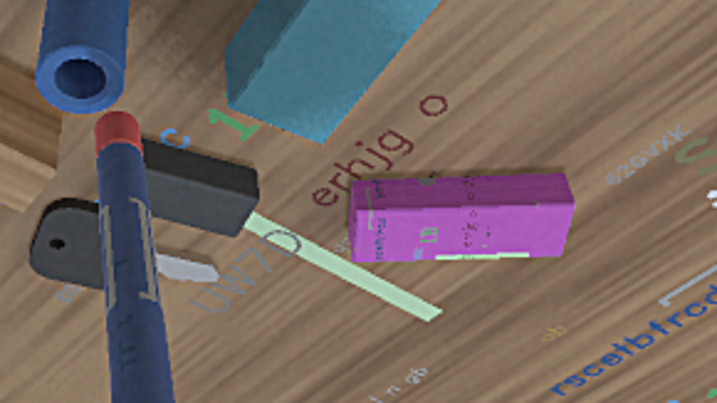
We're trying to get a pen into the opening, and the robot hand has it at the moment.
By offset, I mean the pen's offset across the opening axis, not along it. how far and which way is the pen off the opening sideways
7.1 mm right
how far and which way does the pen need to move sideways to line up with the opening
7.1 mm left
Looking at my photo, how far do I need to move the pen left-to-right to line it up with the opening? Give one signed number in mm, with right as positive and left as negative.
-7.1 mm
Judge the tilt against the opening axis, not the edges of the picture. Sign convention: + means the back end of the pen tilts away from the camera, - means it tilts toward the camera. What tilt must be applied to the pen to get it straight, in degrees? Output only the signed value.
+12
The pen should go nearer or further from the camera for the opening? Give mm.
Nearer, 1.4 mm.
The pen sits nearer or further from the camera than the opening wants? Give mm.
Further, 1.4 mm.
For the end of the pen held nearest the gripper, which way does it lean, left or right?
right
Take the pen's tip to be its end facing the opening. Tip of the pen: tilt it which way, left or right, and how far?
4° to the right
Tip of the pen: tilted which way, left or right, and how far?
4° to the left
